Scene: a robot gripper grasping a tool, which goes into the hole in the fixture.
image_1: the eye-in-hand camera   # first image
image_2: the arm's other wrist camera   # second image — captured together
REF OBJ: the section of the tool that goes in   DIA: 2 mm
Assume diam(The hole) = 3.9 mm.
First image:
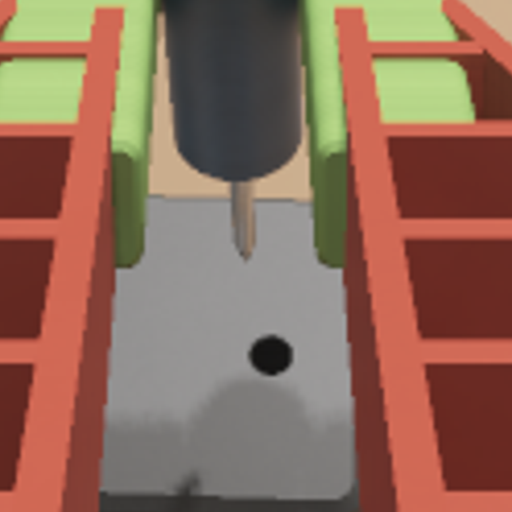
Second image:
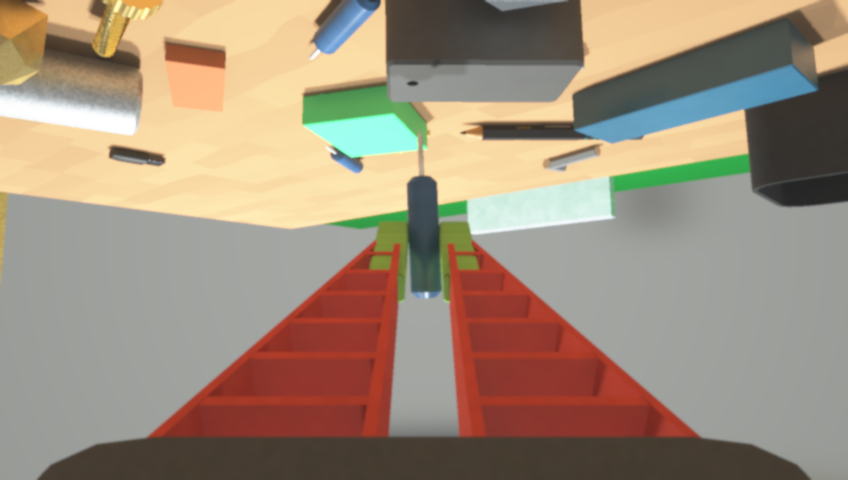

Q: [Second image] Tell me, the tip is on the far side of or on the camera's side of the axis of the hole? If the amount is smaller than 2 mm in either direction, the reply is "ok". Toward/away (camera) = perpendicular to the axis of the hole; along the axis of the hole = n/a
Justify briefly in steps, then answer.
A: The second image: tip at (419, 130), hole at (412, 83)
The first image: tip at (246, 261), hole at (271, 355)
Let g be the gap along the axis, d the offset away from the second image's camera, and s the offset to the right in the second image
s ≈ 2.1 mm
In the second image it looks 15.4 mm out along the axis: 0.92 g + 0.4 d = 15.4
In the first image it looks 8.1 mm out along the axis: 0.47 g + 0.88 d = 8.1
Solving: g = 16.6 mm, d = 0.3 mm
Final answer: ok

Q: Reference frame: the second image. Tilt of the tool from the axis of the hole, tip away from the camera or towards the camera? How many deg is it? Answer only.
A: 6 deg towards
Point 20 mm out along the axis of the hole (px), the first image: (270, 244)
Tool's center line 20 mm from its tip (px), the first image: (237, 114)
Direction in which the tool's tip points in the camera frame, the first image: [0.04, 0.68, 0.73]
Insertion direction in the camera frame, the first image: [0.02, 0.60, 0.80]
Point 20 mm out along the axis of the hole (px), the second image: (413, 139)
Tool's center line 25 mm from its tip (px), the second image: (422, 203)
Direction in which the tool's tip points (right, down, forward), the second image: [-0.04, -1.00, 0.03]
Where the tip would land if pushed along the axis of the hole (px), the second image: (418, 83)
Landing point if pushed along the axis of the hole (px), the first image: (248, 353)
